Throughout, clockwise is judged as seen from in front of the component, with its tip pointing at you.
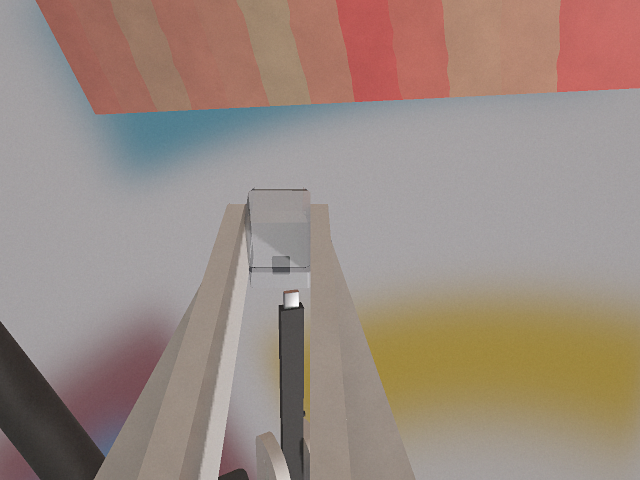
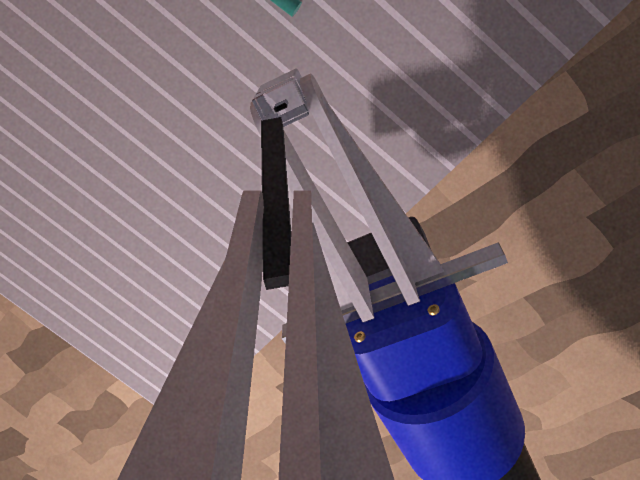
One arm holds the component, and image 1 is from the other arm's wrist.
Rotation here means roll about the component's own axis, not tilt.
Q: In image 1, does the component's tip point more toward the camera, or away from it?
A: Toward
